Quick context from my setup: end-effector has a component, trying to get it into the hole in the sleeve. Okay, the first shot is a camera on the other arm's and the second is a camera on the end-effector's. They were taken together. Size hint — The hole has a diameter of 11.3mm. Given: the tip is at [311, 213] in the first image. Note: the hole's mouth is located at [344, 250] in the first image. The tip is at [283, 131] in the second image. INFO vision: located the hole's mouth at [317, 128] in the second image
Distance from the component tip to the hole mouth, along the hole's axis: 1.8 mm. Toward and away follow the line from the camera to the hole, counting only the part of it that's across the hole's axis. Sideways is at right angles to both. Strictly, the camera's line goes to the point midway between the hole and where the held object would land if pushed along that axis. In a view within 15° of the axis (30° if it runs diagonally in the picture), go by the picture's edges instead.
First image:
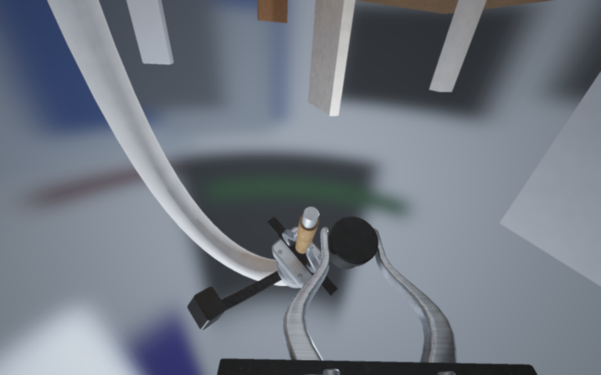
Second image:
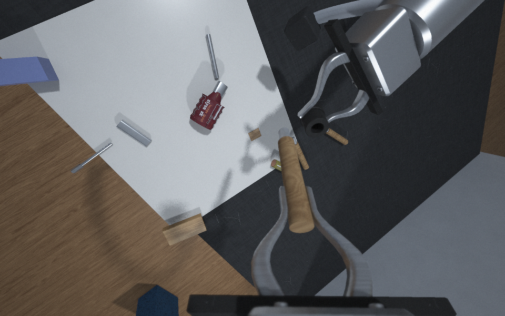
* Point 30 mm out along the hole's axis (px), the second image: [327, 150]

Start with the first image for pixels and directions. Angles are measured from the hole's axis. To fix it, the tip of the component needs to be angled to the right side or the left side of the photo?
It needs to be angled to the left side.

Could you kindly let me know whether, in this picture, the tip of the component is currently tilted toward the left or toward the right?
The tip is tilted toward the right.
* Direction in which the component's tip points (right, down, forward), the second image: [0.01, -0.69, 0.72]
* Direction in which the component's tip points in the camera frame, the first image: [0.06, -0.46, -0.88]

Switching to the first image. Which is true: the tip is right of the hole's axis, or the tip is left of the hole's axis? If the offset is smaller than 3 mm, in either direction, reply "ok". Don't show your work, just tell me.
Left
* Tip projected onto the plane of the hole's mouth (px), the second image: [283, 130]

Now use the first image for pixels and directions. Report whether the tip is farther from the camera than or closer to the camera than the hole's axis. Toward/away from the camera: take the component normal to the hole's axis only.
Farther

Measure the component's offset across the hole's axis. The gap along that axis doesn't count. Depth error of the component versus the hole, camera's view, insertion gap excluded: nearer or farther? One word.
farther
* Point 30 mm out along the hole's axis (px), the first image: [336, 260]
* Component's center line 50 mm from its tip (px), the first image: [305, 235]
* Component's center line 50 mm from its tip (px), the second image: [291, 173]
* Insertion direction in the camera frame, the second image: [-0.03, -0.69, 0.72]
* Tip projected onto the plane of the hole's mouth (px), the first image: [311, 212]

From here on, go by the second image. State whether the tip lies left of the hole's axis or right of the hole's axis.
Left

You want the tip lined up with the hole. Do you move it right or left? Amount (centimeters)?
Right, 2.8 cm
